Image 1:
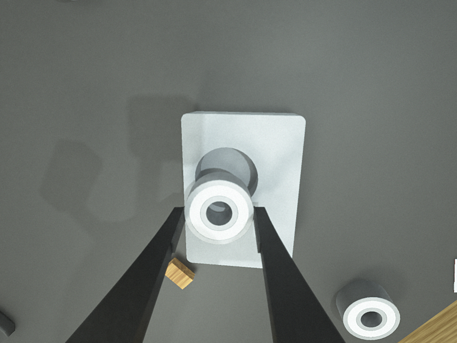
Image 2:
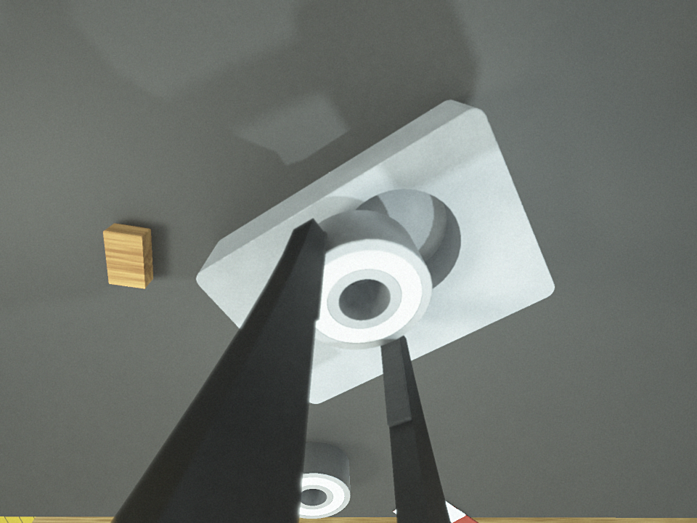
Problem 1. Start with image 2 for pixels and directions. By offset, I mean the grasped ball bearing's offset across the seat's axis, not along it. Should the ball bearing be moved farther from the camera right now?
No
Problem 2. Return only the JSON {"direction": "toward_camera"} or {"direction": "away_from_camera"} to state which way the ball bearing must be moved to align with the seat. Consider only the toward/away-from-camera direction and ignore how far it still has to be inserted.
{"direction": "toward_camera"}
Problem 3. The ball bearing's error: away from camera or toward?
Away from the camera.
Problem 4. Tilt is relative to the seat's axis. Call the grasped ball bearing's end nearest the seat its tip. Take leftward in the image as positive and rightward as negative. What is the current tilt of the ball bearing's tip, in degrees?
4°
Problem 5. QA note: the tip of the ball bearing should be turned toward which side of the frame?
Right
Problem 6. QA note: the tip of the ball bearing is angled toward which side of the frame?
Left
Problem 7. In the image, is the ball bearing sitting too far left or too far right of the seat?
Left
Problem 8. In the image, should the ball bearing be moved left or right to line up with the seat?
Right
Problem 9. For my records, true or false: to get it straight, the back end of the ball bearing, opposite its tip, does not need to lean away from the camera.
True
